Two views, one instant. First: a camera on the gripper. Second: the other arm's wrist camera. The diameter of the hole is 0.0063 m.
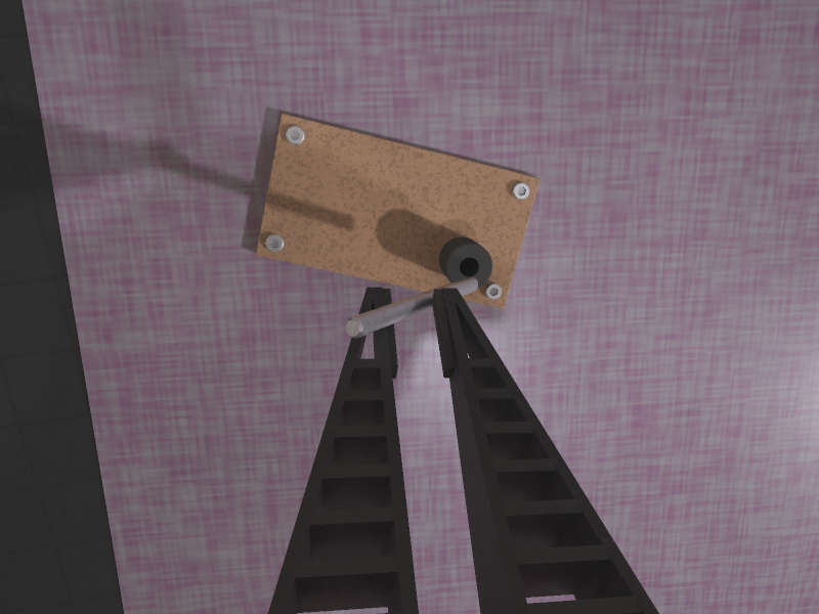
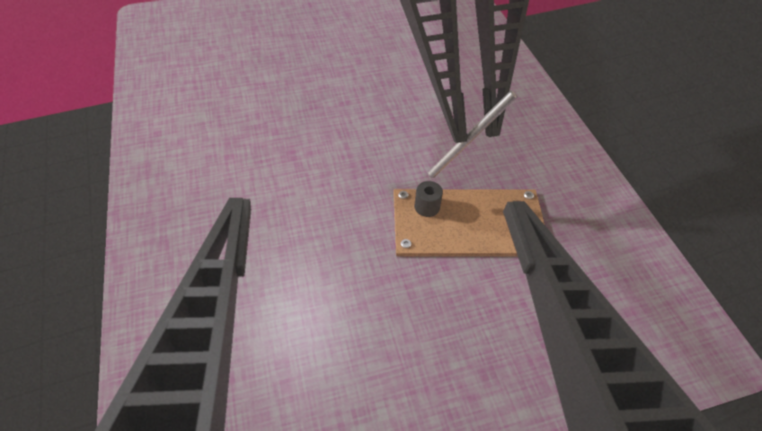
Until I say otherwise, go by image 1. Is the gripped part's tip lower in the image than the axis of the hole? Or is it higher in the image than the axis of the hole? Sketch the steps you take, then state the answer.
Leading end at [471, 283], hole at [469, 267]
Gap along the axis ≈ 9.1 mm
Pushed straight in, it lands at [466, 277]
Its miss has a component of 10.7 px down in the image
Scale that way ≈ 3.12 px/mm
Offset = 10.7 / 3.12 = 3.4 mm
Answer: lower
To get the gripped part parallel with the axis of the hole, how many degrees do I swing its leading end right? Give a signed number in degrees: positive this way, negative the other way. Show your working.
Leading end at [471, 283]
50 mm back along its center line: [385, 316]
If it were straight, that would be at [515, 330]
The difference has a component of 124.0 px left
At about 4.38 px/mm, that's 124.0 / 4.38 = 28.3 mm
Its back end leans asin(28.3 / 50) = 34° that way, so its leading end points right
Answer: -34
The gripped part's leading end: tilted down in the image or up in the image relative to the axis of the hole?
down
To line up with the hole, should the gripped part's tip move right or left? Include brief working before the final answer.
Leading end at [471, 283], hole at [469, 267]
Gap along the axis ≈ 9.1 mm
Pushed straight in, it lands at [466, 277]
Its miss has a component of 2.8 px left
Scale that way ≈ 3.13 px/mm
Offset = 2.8 / 3.13 = 0.9 mm
Answer: right
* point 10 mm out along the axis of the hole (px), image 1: [475, 273]
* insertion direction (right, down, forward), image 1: [-0.09, -0.25, 0.97]
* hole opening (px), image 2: [429, 190]
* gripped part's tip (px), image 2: [430, 175]
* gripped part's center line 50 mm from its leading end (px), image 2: [494, 112]
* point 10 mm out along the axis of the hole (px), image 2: [431, 178]
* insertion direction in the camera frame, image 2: [-0.02, 0.60, 0.80]
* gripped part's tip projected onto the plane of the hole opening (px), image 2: [429, 185]
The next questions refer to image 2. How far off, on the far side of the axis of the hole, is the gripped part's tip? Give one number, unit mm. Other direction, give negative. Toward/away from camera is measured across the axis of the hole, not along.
+3.5
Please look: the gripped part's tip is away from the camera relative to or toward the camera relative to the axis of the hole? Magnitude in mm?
away, 3.5 mm
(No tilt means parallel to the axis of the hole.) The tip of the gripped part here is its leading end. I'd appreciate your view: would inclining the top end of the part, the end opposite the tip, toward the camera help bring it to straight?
Yes
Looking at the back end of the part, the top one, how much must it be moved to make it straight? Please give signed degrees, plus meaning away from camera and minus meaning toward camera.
-14°
